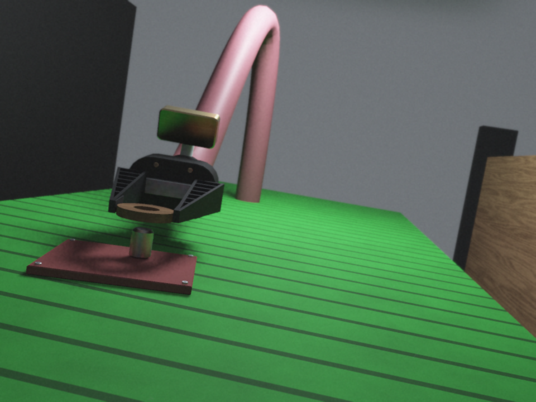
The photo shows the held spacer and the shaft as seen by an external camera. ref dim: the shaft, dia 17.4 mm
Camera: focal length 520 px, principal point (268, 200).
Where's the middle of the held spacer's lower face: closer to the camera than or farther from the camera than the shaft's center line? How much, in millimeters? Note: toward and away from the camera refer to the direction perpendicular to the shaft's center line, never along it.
Can't tell exactly from this view: somewhere between 15.0 mm closer and 3.0 mm farther. A closer look or another angle would help.
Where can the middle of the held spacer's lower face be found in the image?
(145, 217)
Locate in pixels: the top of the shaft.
(143, 228)
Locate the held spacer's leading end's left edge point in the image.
(116, 213)
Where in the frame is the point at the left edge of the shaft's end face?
(134, 227)
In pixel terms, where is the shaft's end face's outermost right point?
(151, 229)
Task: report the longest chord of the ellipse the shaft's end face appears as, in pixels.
17 px
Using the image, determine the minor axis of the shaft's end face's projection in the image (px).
3 px
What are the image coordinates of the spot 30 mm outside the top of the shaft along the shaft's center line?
(148, 192)
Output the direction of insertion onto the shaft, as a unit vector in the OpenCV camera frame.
[-0.16, 0.98, 0.10]
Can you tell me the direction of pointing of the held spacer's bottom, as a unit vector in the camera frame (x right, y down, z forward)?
[-0.15, 0.98, 0.10]
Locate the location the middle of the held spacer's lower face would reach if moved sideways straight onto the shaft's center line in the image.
(145, 217)
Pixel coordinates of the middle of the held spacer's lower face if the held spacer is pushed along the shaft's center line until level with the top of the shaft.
(143, 228)
